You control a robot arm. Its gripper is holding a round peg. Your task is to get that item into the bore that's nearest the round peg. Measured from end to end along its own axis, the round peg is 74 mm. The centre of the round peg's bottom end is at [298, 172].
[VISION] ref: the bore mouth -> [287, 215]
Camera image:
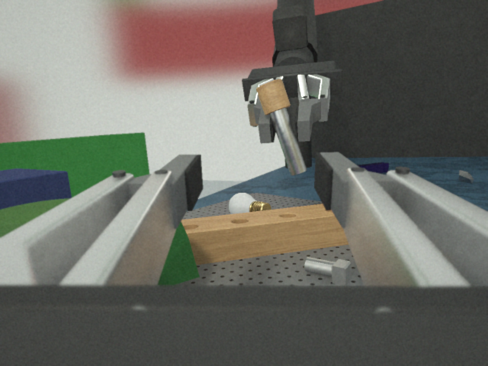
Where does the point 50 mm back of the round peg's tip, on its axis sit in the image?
[278, 113]
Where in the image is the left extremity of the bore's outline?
[279, 215]
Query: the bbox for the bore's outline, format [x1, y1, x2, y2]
[279, 212, 296, 217]
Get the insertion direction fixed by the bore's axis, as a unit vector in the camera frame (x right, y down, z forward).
[0.07, 0.98, 0.19]
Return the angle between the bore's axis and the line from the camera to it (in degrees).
73.8 deg
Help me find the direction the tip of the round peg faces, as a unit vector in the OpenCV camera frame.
[0.34, 0.93, 0.13]
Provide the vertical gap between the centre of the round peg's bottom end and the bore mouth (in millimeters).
36 mm
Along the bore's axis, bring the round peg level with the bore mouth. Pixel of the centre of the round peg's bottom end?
[300, 214]
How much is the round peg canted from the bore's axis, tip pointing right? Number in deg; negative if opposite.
16.4
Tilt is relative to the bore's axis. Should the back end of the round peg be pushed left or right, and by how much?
Right, 16.4°
